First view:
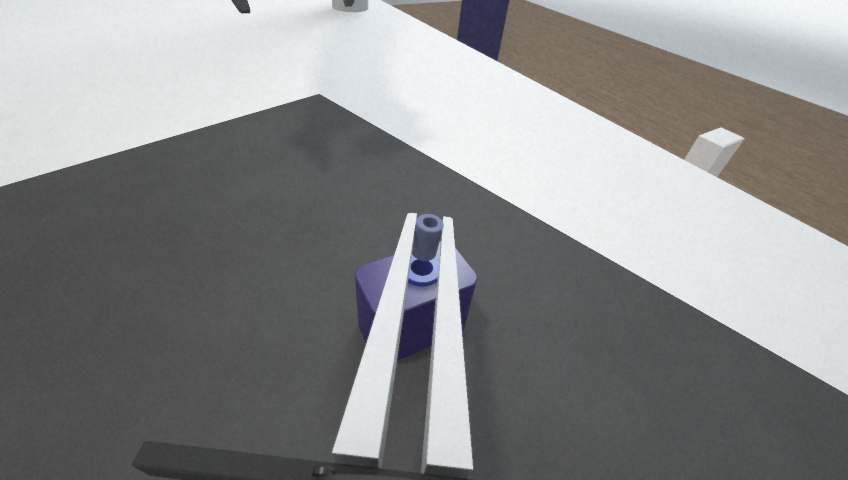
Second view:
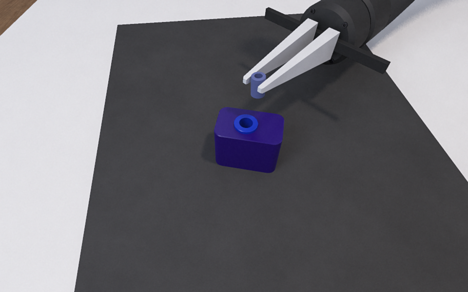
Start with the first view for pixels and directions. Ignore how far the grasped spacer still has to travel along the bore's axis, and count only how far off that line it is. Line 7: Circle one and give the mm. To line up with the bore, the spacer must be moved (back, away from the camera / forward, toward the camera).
Back, away from the camera, 13.1 mm
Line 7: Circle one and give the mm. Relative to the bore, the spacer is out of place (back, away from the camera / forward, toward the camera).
Forward, toward the camera, 13.1 mm
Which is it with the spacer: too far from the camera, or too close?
Too close to the camera, 13.1 mm.
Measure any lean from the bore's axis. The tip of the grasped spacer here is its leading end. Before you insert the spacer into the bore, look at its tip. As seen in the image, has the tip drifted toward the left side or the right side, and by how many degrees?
The left side, 5 degrees
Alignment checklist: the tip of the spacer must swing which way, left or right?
right
